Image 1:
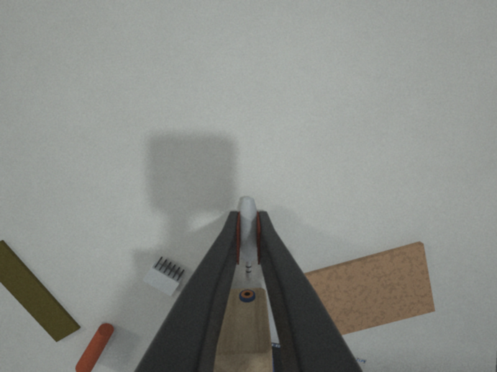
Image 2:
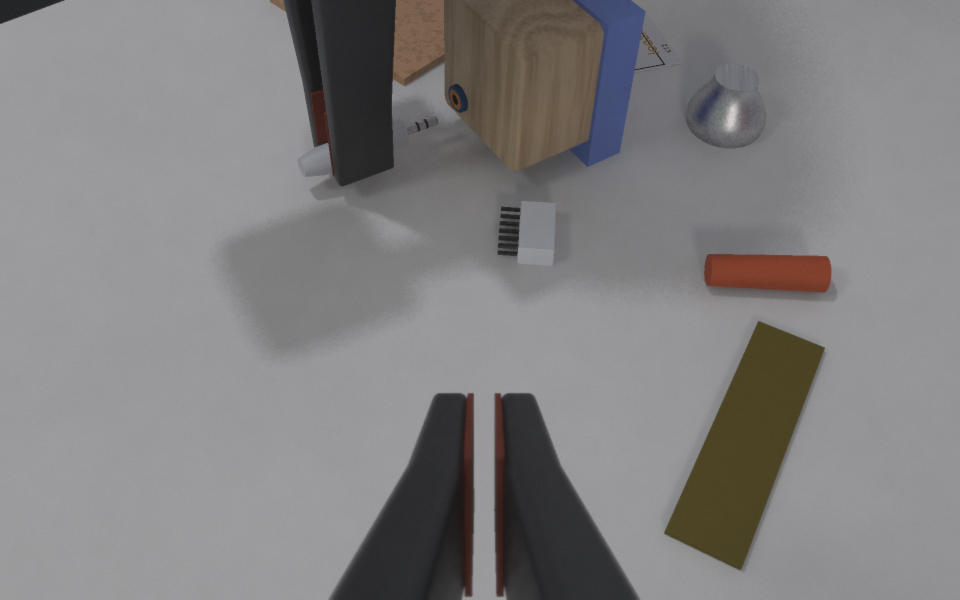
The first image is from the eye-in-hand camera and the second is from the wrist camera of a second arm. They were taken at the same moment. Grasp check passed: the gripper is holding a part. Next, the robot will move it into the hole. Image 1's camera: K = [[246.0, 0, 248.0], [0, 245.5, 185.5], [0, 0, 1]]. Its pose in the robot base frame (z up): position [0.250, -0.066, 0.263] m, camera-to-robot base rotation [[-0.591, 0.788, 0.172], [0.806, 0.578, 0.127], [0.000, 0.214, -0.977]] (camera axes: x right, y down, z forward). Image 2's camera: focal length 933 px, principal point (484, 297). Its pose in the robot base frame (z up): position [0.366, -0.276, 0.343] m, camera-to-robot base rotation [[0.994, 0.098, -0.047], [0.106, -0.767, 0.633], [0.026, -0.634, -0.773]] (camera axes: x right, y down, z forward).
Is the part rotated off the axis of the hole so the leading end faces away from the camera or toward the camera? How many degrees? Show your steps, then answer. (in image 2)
If it were straight, the part would be seen about 67° from end-on
It's seen about 69° from end-on
Its tail end leans 69 - 67 = 2° away from the camera, so its leading end points toward the camera
Answer: toward, 2°
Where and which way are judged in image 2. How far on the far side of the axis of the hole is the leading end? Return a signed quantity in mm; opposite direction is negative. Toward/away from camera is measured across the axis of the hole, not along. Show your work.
Image 2: leading end at (436, 119), hole at (455, 99)
Image 1: leading end at (248, 277), hole at (247, 294)
Let g be the gap along the axis, d the offset away from image 2's camera, and s the offset downward in image 2
s ≈ 4.3 mm
In image 2 it looks 9.0 mm out along the axis: 0.91 g + 0.41 d = 9.0
In image 1 it looks 1.5 mm across the axis (right is positive): 0.75 d - 0.66 s = 1.5
Solving: g = 7.3 mm, d = 5.8 mm
Answer: 5.8
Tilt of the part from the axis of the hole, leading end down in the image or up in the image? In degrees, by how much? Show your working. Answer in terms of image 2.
Leading end at (436, 119)
50 mm back along its center line: (310, 164)
If it were straight, that would be at (313, 168)
The difference has a component of 4.9 px up in the image
At about 2.92 px/mm, that's 4.9 / 2.92 = 1.7 mm
Its tail end leans asin(1.7 / 50) = 2° that way, so its leading end points down in the image
Answer: down, 2°
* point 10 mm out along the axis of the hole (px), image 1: (246, 279)
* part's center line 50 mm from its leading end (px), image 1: (248, 204)
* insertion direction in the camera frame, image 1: [0.05, 0.98, 0.21]
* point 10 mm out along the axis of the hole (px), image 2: (431, 108)
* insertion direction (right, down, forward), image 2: [0.84, -0.41, 0.36]
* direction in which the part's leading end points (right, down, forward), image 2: [0.86, -0.38, 0.33]
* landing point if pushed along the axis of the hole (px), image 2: (453, 113)
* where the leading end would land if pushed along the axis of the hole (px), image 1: (249, 287)
